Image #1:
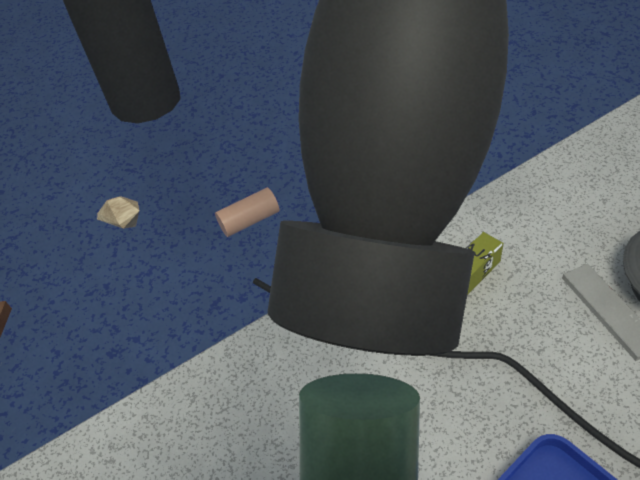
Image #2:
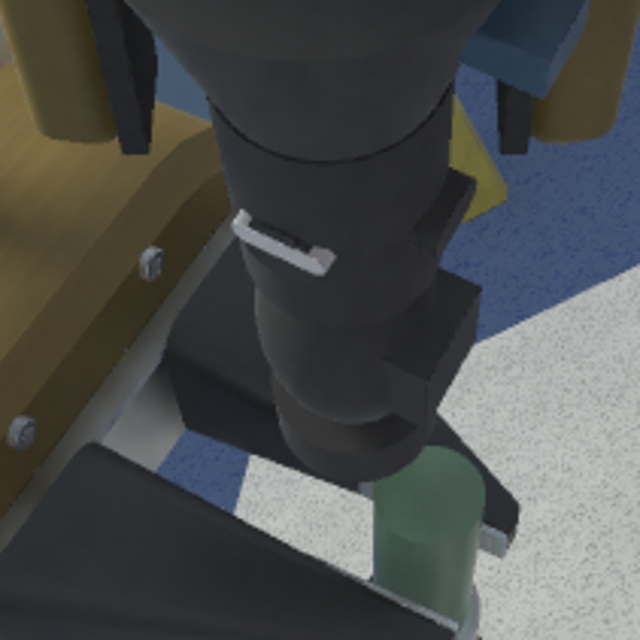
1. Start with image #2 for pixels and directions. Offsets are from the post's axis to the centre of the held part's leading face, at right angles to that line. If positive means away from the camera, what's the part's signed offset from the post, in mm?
+5.4 mm

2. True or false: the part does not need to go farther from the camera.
True

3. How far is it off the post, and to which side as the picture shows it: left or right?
9.8 mm to the left

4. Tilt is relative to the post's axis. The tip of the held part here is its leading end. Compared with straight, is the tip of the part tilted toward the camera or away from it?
The tip is tilted 9.1° away from the camera.

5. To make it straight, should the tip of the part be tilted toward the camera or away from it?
The tip should be tilted 9.1° toward the camera.
